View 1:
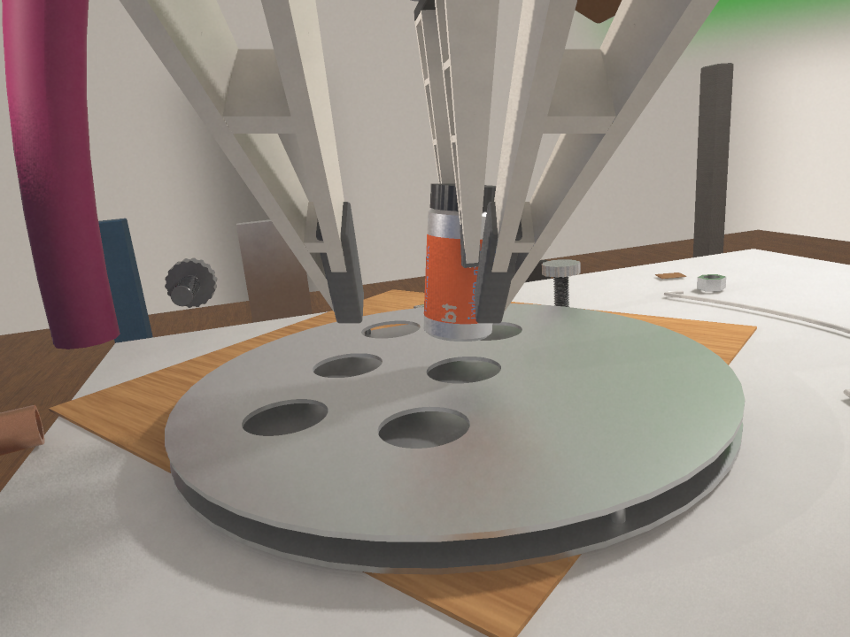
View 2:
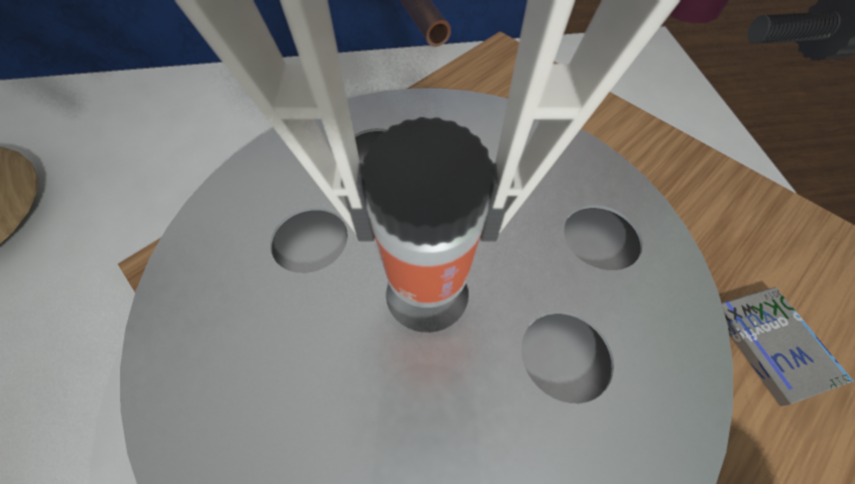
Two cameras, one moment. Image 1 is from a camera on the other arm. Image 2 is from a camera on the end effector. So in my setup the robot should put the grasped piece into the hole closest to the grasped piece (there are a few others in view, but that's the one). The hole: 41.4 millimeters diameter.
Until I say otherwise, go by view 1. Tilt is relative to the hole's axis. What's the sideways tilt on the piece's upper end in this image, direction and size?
Right, 7°
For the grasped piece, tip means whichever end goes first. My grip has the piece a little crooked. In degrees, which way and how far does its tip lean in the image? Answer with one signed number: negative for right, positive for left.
7°
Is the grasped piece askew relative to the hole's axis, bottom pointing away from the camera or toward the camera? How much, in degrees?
toward, 2°
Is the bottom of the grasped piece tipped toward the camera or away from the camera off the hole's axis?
toward
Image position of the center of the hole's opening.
[463, 369]
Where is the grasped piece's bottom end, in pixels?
[457, 332]
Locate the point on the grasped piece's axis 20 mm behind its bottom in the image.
[459, 296]
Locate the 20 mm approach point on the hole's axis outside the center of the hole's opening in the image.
[461, 334]
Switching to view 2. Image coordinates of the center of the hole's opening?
[427, 291]
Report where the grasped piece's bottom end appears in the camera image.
[427, 268]
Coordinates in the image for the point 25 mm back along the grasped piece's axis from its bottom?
[427, 246]
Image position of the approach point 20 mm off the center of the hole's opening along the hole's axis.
[427, 273]
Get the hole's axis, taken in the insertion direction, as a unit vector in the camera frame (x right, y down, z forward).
[0.00, 0.52, 0.86]
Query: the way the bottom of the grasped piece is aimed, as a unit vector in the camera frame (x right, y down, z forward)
[0.00, 0.41, 0.91]
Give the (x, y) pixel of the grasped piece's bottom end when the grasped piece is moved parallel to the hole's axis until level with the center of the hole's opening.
[427, 288]
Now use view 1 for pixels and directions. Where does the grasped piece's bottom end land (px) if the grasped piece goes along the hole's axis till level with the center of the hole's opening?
[459, 369]
